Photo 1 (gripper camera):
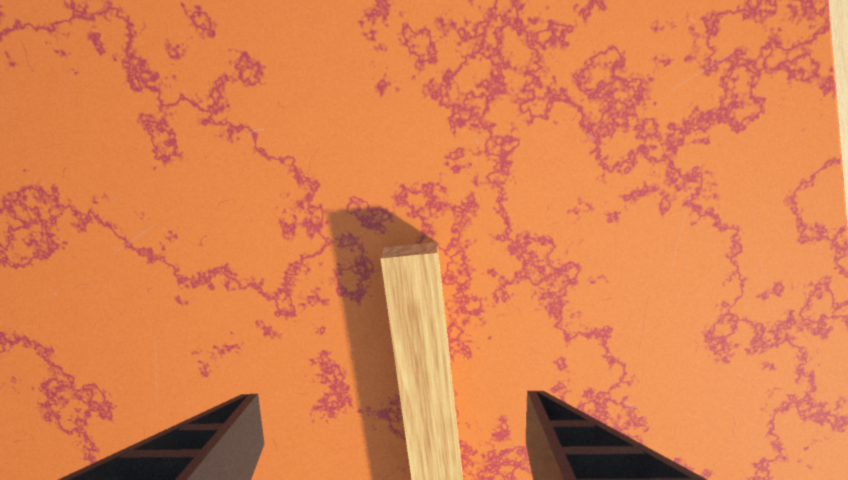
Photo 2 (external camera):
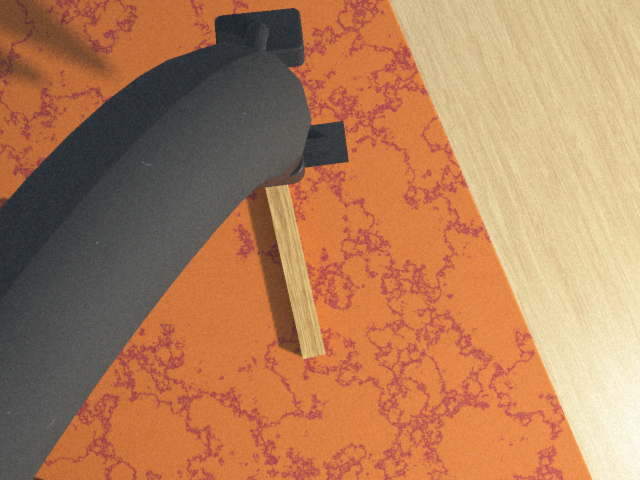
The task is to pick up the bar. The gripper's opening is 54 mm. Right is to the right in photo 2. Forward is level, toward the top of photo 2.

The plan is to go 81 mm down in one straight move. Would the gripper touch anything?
No
